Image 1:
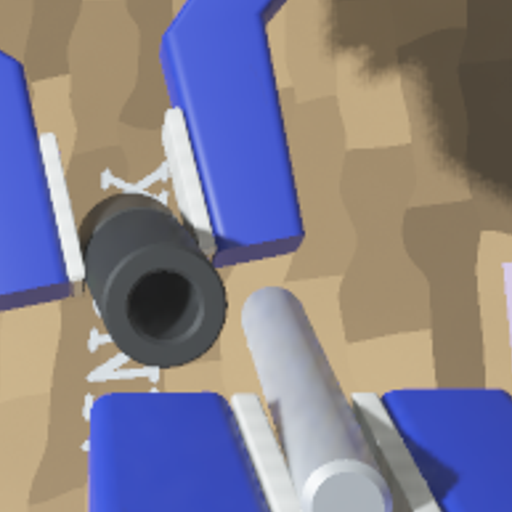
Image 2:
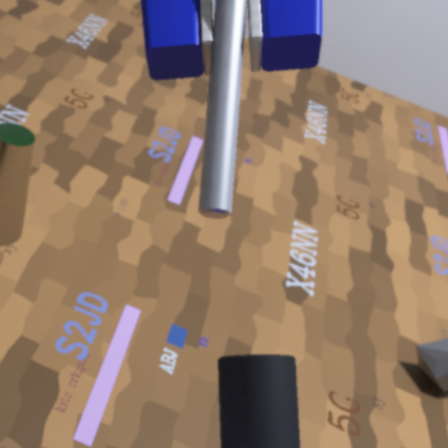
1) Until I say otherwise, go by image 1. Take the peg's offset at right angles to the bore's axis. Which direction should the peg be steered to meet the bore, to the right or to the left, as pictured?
It should be steered to the left.
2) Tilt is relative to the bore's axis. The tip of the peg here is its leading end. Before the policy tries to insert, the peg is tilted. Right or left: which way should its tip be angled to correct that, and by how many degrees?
Left, 6 degrees
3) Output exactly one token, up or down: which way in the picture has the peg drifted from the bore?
up
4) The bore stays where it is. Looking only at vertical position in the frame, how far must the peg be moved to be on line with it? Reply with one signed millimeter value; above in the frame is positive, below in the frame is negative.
-4.8 mm
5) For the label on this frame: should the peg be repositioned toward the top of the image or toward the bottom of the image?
Bottom
